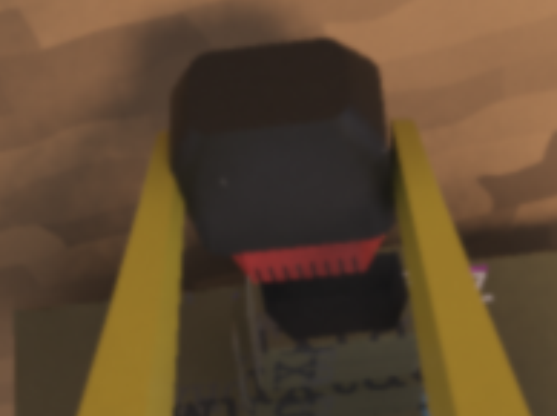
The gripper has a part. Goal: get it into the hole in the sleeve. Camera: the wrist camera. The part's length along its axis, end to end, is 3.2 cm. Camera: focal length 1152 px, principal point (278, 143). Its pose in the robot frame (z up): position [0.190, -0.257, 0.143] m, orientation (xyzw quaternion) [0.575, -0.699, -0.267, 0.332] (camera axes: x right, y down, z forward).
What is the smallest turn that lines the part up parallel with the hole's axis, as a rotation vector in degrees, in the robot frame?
[1, 5, -12]
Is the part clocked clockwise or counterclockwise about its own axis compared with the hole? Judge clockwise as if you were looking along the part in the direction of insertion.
Clockwise
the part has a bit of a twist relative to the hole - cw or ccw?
cw
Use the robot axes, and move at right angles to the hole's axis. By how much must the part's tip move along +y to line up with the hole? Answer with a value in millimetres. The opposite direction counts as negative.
-5.5
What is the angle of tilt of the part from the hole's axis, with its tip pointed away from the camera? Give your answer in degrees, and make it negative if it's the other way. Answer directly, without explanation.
8
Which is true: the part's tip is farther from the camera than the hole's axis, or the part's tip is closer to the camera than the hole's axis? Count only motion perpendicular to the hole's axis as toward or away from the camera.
Closer
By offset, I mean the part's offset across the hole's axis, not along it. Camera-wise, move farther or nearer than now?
Farther
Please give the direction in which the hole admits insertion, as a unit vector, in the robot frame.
[-0.99, 0.16, 0.00]
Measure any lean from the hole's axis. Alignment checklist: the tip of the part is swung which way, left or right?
right
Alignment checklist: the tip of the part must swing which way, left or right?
left
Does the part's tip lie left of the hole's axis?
Yes
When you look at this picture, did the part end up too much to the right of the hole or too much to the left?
left
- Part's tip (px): (306, 235)
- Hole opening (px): (336, 295)
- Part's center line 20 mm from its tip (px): (283, 149)
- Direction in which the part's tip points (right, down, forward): [0.15, 0.55, 0.82]
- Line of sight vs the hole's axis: 33°
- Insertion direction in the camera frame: [-0.04, 0.65, 0.76]
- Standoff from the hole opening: 17.3 mm
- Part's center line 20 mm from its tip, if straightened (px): (316, 131)
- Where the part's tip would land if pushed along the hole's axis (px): (298, 309)
